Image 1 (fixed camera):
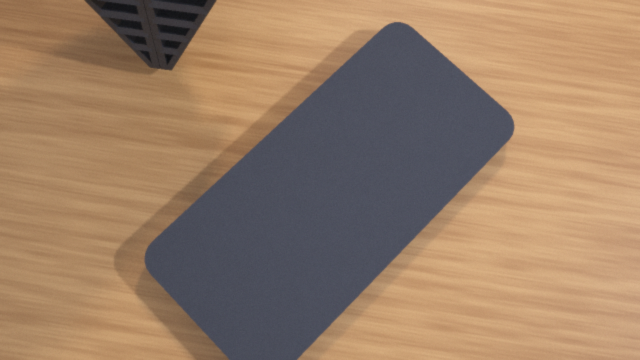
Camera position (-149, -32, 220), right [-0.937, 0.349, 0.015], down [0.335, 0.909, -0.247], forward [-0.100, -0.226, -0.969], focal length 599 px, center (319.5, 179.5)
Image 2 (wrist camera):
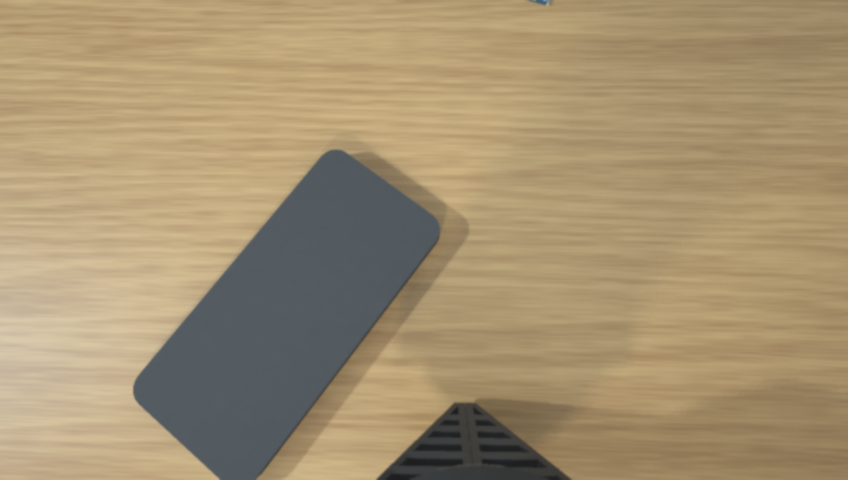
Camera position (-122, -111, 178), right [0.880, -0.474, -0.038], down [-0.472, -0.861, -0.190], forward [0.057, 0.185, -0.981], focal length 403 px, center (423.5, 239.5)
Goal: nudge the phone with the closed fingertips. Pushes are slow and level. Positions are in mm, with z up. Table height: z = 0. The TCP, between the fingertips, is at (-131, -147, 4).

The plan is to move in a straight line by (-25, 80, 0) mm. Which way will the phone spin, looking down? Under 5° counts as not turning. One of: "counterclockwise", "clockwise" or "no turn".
counterclockwise

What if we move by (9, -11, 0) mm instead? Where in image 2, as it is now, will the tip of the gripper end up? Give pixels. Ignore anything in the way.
(497, 425)

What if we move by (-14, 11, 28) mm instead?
(416, 418)

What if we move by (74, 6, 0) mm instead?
(614, 308)

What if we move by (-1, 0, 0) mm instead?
(462, 410)
